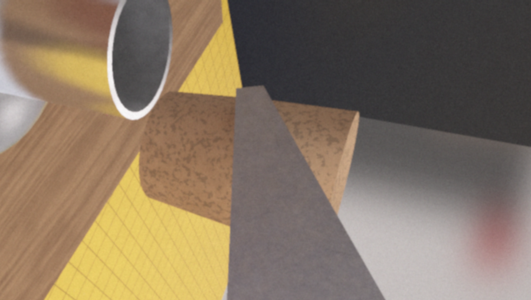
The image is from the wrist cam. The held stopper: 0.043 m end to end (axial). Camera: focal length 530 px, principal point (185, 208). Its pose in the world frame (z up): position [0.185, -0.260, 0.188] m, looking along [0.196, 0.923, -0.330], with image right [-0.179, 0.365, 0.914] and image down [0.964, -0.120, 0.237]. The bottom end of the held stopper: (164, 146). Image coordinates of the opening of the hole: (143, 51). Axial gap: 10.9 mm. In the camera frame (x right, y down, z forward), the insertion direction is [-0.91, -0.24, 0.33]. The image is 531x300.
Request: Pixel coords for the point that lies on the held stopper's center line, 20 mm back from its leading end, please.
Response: (241, 163)

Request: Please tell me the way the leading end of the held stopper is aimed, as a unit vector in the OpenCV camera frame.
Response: [-0.91, -0.24, 0.33]

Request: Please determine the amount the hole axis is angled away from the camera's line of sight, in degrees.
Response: 63

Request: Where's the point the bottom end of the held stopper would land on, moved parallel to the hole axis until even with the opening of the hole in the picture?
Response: (125, 137)

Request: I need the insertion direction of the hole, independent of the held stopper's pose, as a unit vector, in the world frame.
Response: [0.00, 0.00, -1.00]

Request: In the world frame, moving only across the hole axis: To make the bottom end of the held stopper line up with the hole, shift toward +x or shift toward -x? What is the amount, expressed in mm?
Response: 22 mm -x

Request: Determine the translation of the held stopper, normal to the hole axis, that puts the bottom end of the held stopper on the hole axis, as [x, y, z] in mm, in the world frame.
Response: [-21.7, 2.3, 0.0]

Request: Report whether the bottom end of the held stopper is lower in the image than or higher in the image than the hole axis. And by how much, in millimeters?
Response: 22 mm lower

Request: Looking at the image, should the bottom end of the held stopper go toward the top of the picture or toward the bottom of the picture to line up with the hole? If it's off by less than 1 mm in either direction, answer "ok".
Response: Up
